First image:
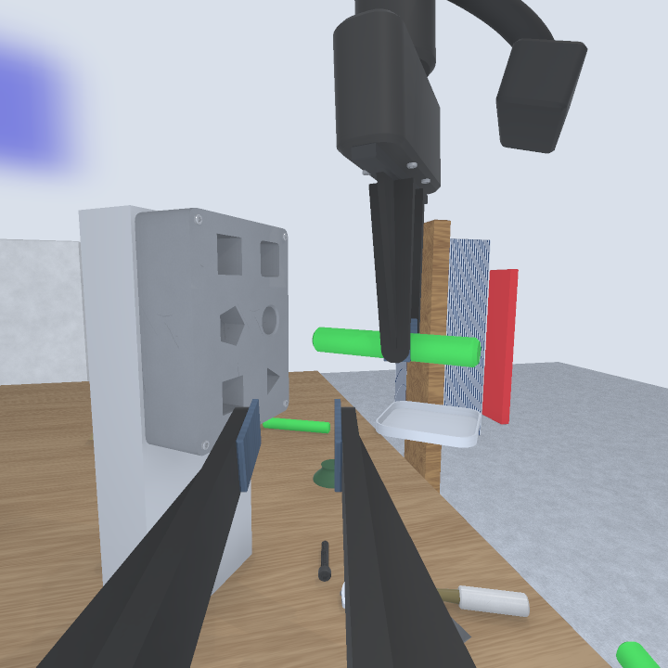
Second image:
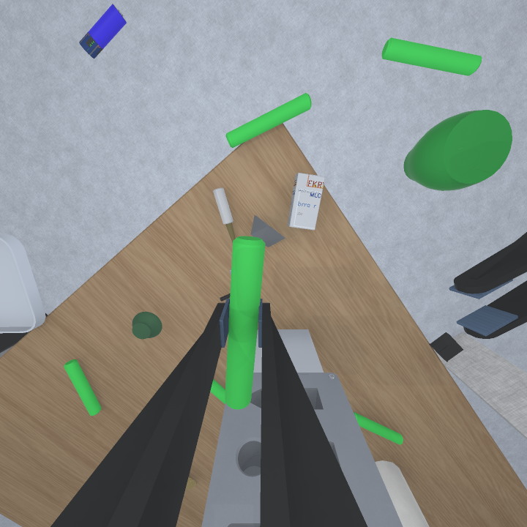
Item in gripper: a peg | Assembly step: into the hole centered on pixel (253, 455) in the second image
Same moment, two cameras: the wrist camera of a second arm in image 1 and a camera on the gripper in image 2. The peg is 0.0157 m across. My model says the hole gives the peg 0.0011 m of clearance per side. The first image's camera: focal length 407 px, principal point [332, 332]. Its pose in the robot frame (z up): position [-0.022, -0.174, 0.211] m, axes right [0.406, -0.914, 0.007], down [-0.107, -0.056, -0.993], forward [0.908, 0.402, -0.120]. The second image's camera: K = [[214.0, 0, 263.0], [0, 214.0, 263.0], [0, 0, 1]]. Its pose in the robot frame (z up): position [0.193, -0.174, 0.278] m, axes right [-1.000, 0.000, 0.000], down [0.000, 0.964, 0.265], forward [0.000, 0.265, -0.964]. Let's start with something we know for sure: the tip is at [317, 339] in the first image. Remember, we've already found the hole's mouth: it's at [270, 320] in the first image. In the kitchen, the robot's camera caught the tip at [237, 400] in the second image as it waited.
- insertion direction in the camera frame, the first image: [-0.91, -0.06, 0.40]
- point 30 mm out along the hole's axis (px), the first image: [313, 322]
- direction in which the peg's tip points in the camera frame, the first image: [-0.87, -0.06, 0.48]
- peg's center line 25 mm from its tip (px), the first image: [352, 342]
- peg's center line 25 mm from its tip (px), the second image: [240, 365]
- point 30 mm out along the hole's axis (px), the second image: [252, 415]
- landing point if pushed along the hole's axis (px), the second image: [239, 435]
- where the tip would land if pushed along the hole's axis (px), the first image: [278, 336]

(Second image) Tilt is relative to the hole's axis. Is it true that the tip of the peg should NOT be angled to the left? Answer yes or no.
yes

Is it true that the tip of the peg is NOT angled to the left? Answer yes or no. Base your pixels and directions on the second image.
no

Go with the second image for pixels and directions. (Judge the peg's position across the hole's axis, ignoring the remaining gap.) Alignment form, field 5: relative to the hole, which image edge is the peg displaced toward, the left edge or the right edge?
Left edge

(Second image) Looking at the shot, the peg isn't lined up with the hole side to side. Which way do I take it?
Right
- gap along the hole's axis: 28.2 mm

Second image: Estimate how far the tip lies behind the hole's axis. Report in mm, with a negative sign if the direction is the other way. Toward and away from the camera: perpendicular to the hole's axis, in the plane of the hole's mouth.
12.2

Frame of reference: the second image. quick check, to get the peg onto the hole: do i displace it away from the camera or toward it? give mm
toward the camera, 12.2 mm

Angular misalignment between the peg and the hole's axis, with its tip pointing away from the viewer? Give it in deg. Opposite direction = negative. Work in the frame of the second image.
0.6
